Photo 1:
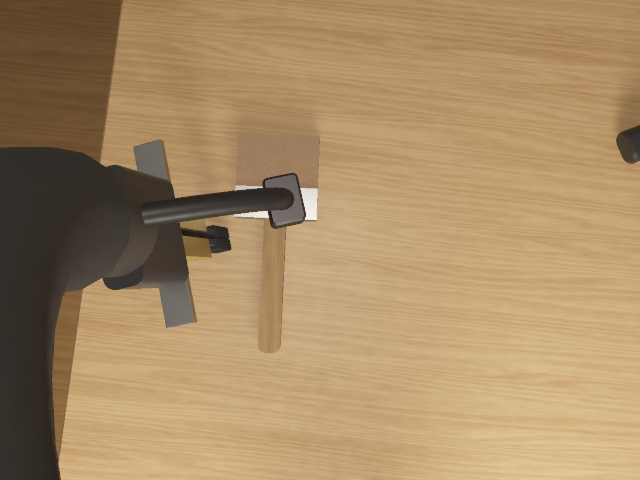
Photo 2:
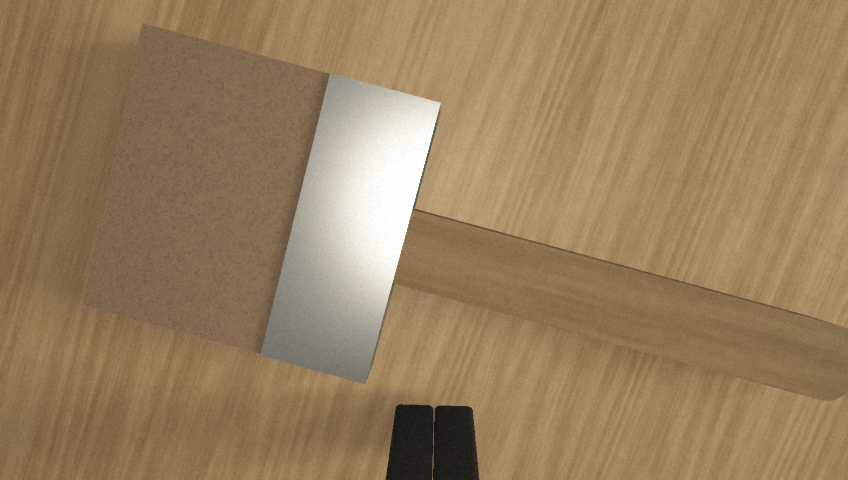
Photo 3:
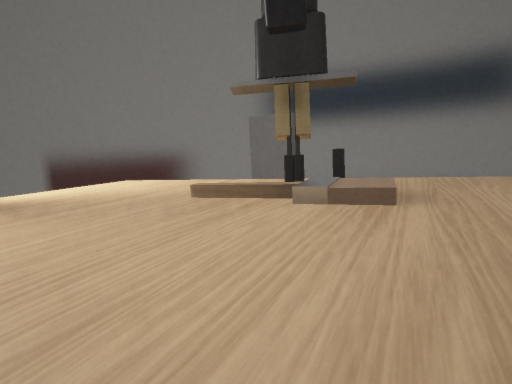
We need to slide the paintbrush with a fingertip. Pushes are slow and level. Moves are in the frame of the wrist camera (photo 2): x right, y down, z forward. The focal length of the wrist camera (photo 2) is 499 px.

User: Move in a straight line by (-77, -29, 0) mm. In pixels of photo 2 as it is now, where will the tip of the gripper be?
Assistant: (133, 314)

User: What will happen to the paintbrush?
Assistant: It slides along with almost no turn.
